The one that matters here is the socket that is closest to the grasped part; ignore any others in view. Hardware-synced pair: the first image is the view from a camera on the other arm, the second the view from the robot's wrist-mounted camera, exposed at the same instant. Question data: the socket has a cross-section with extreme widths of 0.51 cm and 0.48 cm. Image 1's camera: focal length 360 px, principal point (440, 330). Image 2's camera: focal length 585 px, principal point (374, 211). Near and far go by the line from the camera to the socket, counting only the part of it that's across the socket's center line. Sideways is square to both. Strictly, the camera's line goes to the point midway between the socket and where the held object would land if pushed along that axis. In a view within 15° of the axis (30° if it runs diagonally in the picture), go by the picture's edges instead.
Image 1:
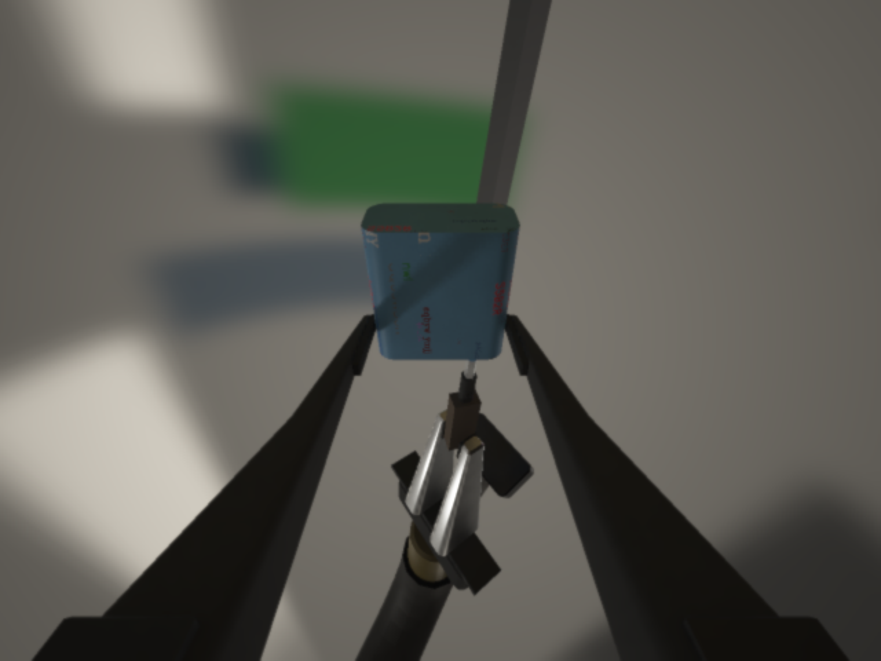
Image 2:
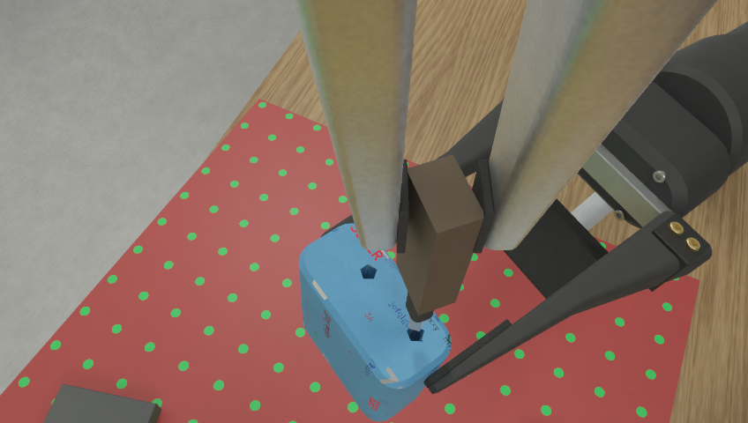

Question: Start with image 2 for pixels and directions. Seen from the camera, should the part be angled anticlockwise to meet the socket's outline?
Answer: Yes

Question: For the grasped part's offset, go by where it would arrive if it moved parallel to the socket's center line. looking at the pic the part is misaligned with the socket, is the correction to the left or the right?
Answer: to the right

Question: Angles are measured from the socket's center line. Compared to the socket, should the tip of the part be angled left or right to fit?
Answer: Left.
